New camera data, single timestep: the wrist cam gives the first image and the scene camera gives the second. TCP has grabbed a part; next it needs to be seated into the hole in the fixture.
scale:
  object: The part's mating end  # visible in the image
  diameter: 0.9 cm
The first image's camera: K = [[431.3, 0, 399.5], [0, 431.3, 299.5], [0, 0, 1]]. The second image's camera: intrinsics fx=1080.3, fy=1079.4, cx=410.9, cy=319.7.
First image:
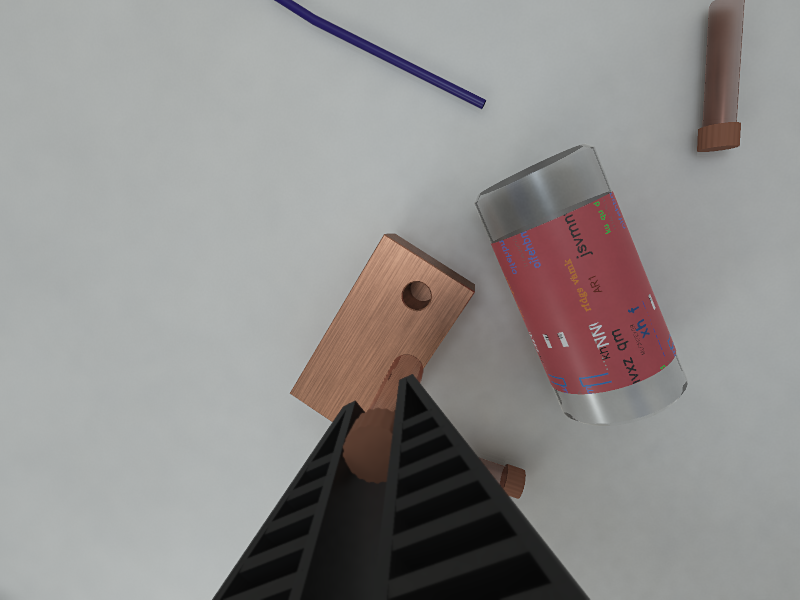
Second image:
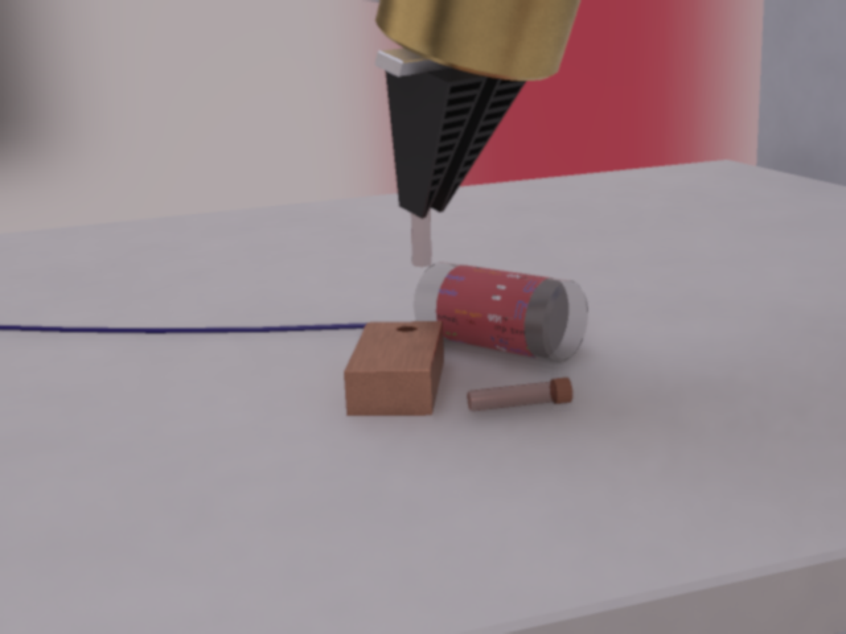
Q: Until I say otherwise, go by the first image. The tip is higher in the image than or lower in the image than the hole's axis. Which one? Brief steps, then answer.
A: Tip at (407, 368), hole at (416, 296)
Gap along the axis ≈ 33.8 mm
Pushed straight in, it lands at (422, 338)
Its miss has a component of 42.0 px toward the bottom of the picture
Scale that way ≈ 2.81 px/mm
Offset = 42.0 / 2.81 = 14.9 mm
=> lower

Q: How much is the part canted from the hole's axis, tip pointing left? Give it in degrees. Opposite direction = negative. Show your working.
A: Tip at (407, 368)
30 mm back along its center line: (387, 418)
If it were straight, that would be at (385, 414)
The difference has a component of 2.1 px right
At about 4.74 px/mm, that's 2.1 / 4.74 = 0.4 mm
Its rear end leans asin(0.4 / 30) = 1° that way, so its tip points left
=> 1
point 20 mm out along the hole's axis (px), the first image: (407, 306)
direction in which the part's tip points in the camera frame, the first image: [0.15, -0.19, 0.97]
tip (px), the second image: (421, 264)
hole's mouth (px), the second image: (407, 328)
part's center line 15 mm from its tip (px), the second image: (421, 232)
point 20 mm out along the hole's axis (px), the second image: (404, 287)
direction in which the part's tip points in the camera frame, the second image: [0.02, 0.95, 0.31]
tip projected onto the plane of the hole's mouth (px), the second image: (425, 335)

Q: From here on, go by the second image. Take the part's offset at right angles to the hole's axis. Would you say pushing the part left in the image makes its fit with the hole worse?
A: No

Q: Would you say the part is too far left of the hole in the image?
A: No
